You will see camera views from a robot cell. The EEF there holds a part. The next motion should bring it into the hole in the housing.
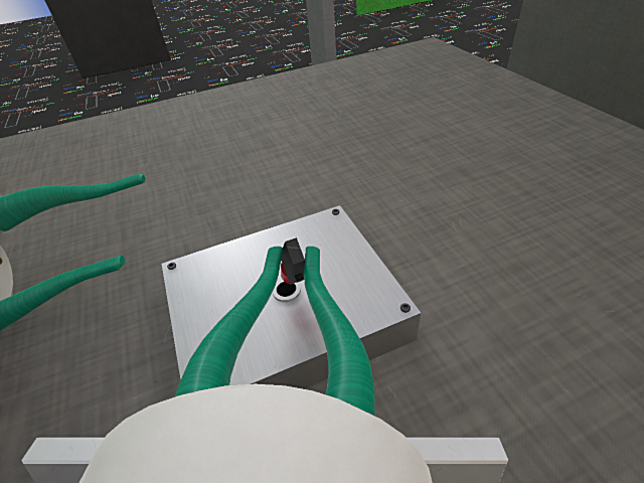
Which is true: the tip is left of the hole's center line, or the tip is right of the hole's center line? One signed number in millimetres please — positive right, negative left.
4

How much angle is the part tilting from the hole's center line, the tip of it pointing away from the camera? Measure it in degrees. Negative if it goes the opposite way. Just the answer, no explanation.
34

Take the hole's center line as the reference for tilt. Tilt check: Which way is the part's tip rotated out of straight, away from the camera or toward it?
The tip is rotated 34° away from the camera.

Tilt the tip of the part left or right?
Right

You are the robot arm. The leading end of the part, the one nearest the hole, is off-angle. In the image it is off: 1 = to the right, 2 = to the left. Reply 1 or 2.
2
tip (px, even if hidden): (290, 273)
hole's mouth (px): (286, 288)
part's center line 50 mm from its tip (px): (294, 254)
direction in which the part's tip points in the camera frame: [-0.10, 0.23, 0.97]
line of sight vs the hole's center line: 41°
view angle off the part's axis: 9°
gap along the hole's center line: 11 mm
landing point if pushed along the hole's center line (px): (293, 287)
